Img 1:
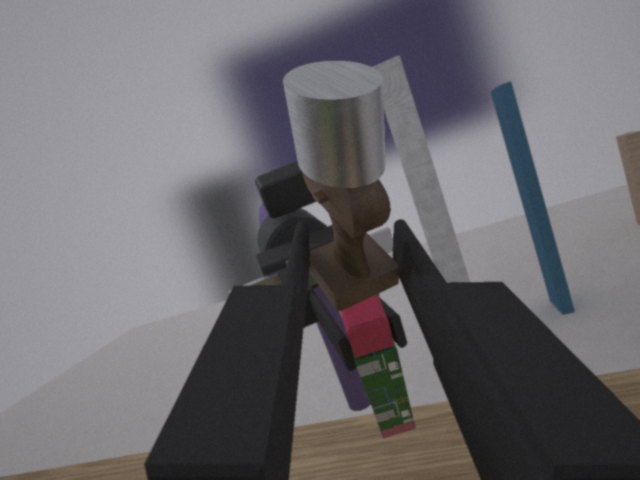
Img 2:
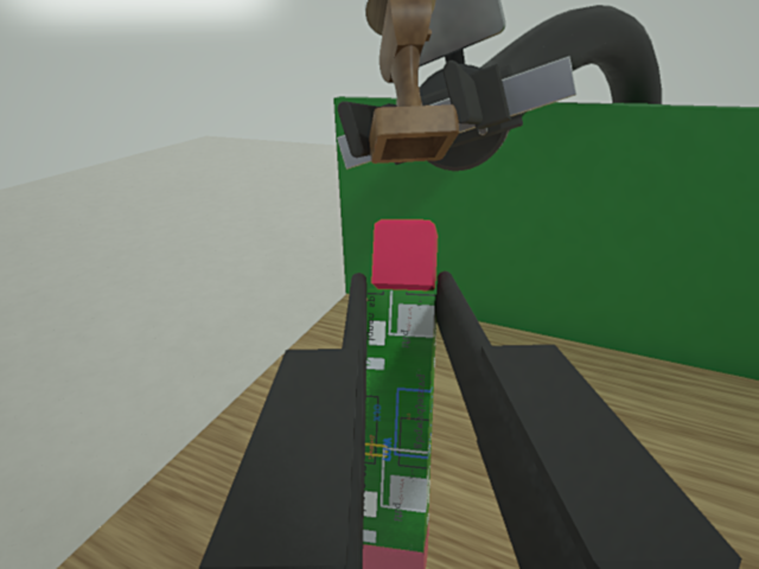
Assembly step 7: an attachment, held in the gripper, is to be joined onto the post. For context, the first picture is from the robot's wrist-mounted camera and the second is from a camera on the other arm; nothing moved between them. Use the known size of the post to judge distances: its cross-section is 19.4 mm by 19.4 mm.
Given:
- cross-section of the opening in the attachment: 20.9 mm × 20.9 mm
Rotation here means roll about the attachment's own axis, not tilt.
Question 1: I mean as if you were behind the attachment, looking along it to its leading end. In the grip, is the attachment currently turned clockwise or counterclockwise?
counterclockwise

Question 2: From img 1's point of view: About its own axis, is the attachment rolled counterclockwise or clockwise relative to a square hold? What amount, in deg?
counterclockwise, 26°
